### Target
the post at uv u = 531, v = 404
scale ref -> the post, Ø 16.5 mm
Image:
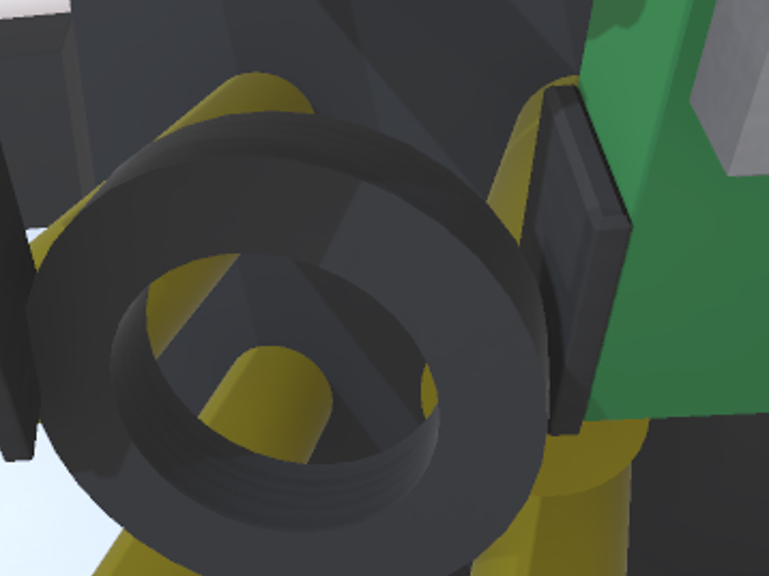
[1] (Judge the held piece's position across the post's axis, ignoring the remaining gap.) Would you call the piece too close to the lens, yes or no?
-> Yes
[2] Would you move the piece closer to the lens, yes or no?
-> No
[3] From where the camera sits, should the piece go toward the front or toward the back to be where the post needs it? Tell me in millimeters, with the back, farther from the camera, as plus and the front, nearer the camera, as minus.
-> +4.3 mm
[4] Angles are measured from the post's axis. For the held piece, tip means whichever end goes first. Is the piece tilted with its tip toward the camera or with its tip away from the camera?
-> It's tilted 2.2° with its tip toward the camera.
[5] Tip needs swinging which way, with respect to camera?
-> Away from the camera.
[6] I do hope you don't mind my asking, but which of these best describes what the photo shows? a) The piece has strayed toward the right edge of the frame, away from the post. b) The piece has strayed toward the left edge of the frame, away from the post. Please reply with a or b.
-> b
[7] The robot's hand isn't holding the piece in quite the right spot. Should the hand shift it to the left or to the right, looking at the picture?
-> It should shift it to the right.
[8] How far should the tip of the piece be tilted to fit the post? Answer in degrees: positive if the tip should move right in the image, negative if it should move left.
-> +4.8°
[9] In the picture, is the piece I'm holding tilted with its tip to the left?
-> Yes
